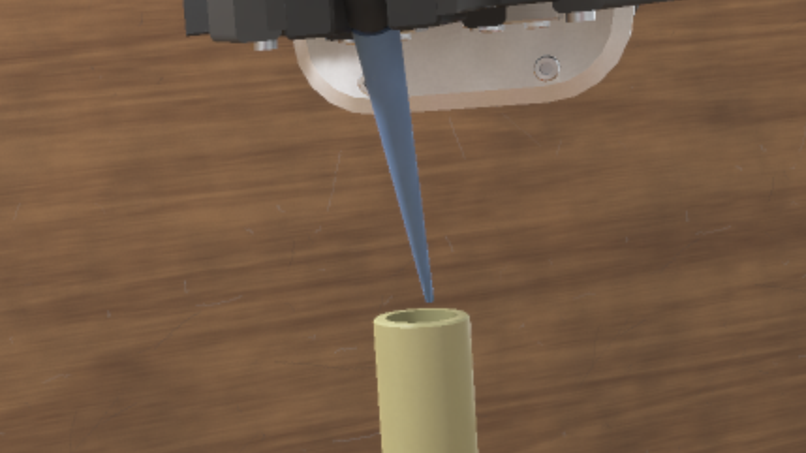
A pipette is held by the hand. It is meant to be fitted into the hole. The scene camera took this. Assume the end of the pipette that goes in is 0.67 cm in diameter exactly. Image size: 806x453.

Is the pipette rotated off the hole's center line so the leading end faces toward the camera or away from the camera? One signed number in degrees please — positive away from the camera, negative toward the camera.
32.9
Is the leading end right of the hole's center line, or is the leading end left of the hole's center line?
right
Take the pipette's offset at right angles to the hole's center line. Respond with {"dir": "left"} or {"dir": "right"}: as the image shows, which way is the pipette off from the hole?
{"dir": "right"}
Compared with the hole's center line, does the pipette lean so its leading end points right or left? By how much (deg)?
right, 5.7°
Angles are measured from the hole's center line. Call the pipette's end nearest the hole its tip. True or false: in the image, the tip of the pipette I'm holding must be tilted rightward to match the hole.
False
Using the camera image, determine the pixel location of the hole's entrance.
[421, 316]
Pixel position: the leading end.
[429, 299]
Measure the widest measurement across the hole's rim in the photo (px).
72 px
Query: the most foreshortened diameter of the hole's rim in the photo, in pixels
12 px
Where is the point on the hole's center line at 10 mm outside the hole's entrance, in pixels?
[417, 255]
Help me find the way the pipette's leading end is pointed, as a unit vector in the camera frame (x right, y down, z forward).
[0.28, 0.75, 0.60]
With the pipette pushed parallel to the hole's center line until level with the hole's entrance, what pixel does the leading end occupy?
[430, 316]
